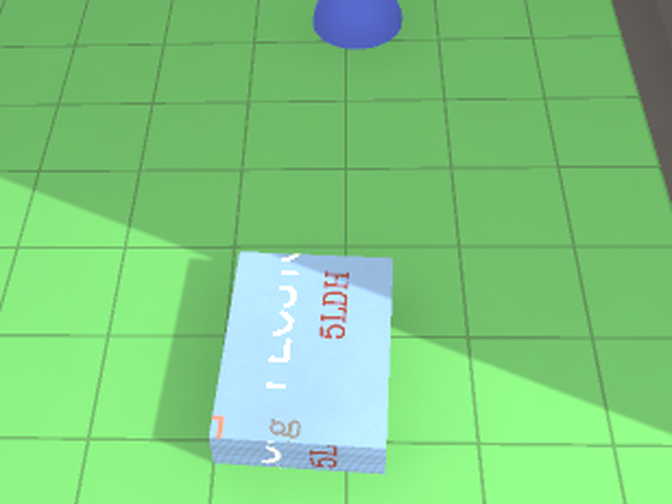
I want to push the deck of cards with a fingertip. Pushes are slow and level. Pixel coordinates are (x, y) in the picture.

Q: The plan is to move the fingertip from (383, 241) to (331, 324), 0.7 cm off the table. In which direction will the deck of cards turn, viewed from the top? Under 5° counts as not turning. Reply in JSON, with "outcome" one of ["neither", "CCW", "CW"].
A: {"outcome": "neither"}
